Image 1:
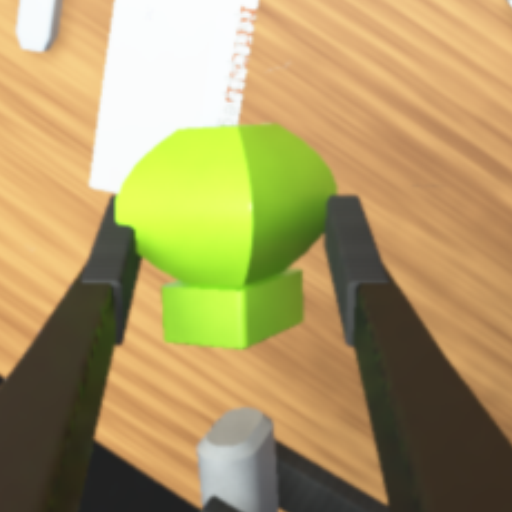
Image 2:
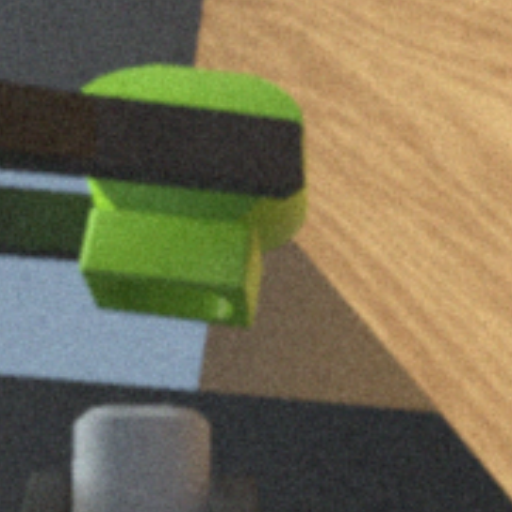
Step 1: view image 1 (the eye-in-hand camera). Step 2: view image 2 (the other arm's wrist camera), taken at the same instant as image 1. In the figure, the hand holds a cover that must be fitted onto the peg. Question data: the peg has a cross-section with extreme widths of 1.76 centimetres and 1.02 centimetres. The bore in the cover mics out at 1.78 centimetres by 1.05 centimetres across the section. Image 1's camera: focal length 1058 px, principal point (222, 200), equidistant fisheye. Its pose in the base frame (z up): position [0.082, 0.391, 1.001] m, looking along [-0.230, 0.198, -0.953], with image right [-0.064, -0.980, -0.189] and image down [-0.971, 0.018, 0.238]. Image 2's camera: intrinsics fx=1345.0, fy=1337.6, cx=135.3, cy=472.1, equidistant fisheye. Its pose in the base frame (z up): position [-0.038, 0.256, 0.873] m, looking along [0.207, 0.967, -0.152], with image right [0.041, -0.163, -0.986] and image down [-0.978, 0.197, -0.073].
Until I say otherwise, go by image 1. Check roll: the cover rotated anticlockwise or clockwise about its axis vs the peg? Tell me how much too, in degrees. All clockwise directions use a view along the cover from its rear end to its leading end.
8.1 degrees clockwise
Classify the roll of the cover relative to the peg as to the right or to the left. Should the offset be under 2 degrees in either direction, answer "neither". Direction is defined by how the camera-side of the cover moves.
left
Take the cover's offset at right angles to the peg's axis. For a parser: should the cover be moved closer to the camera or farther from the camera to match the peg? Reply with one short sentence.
It should be moved closer to the camera.
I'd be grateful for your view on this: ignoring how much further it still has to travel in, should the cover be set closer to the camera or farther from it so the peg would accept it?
closer
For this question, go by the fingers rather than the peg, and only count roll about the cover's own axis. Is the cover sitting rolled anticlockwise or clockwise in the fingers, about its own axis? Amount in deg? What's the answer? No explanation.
28.3 degrees clockwise
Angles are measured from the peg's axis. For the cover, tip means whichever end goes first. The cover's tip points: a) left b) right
a
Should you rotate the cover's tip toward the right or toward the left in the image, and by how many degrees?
Toward the right, 2.1°
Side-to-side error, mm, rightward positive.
1 mm
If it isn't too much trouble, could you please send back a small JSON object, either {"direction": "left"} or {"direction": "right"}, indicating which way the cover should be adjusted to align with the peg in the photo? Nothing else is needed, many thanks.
{"direction": "left"}
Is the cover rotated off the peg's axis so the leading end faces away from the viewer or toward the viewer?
toward
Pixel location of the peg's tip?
(235, 426)
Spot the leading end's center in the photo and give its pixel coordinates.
(236, 332)
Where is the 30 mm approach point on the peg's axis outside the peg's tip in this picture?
(222, 254)
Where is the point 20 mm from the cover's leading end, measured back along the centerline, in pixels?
(231, 209)
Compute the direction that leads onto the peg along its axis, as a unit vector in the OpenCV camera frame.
[0.07, 0.96, 0.26]
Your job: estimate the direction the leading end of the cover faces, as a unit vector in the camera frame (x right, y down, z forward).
[0.04, 1.00, 0.09]
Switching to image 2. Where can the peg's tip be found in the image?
(142, 413)
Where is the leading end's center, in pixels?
(167, 300)
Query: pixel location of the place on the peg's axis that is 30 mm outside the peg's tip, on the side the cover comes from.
(144, 202)
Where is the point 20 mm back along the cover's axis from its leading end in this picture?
(192, 169)
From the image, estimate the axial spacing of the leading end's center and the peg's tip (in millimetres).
16
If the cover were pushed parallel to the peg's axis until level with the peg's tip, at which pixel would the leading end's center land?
(166, 413)
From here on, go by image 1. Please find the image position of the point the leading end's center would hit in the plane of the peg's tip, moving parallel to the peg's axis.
(242, 418)
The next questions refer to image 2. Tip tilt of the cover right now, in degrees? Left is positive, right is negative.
+10.1°
